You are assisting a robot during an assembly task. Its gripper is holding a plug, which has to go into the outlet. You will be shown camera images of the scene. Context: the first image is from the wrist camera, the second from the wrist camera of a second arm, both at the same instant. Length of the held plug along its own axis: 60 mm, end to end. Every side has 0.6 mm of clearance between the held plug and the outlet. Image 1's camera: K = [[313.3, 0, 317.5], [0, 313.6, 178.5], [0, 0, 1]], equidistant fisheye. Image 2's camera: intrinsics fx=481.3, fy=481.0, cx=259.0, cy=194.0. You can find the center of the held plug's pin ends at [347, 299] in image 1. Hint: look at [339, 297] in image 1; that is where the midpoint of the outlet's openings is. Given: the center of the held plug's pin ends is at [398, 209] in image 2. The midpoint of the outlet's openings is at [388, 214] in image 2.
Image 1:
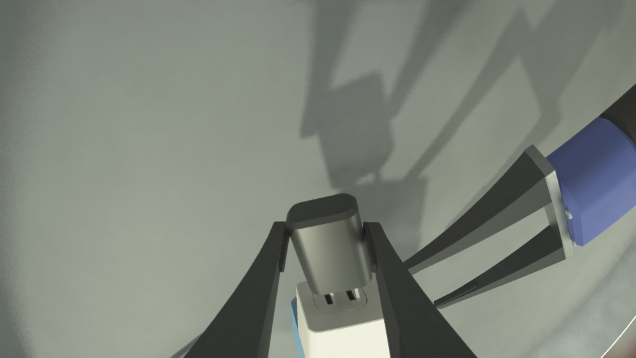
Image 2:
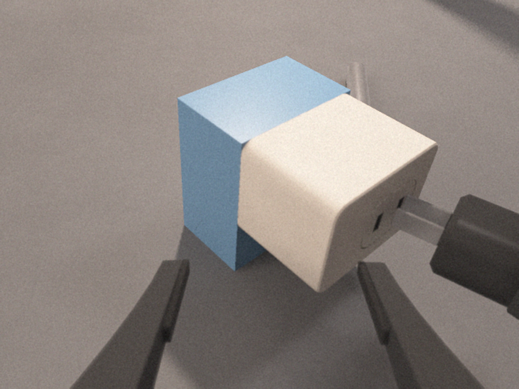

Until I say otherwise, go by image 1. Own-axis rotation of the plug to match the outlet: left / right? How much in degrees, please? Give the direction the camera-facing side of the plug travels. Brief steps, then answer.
Across its tip, its midline runs from [334, 302] to [360, 297]
Matched to the outlet, that would run from [334, 304] to [359, 295]
So it's rolled about 14° left
Answer: right, 14°
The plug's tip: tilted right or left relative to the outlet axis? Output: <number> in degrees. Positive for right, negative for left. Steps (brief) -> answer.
Tip at [347, 299]
50 mm back along its center line: [325, 226]
If it were straight, that would be at [353, 219]
The difference has a component of 27.0 px left
At about 2.23 px/mm, that's 27.0 / 2.23 = 12.1 mm
Its back end leans asin(12.1 / 50) = 14° that way, so its tip points right
Answer: +14
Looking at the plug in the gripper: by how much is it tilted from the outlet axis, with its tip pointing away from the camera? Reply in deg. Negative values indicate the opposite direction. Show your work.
If it were straight, the plug would be seen about 46° from end-on
It's seen about 42° from end-on
Its back end leans 46 - 42 = 4° towards the camera, so its tip points away from the camera
Answer: +4
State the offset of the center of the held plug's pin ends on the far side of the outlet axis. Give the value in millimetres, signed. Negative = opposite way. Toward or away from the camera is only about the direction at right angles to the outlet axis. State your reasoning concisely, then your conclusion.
Image 1: tip at [347, 299], outlet at [339, 297]
Image 2: tip at [398, 209], outlet at [388, 214]
Let g be the gap along the axis, d the offset away from image 1's camera, and s the offset to the right in image 1
s ≈ 4.1 mm
In image 1 it looks -1.2 mm out along the axis: 0.72 g + 0.69 d - 0.01 s = -1.2
In image 2 it looks -3.3 mm across the axis (down is positive): 0.92 d + 0.4 s = -3.3
Solving: g = 3.5 mm, d = -5.4 mm
Answer: -5.4
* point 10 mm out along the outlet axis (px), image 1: [340, 284]
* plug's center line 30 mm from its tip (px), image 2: [489, 248]
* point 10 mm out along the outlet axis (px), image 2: [412, 230]
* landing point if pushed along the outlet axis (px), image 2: [390, 203]
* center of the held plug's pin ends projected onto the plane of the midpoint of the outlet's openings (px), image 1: [346, 304]
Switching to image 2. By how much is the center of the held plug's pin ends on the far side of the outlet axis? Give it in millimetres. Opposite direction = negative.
-5.8
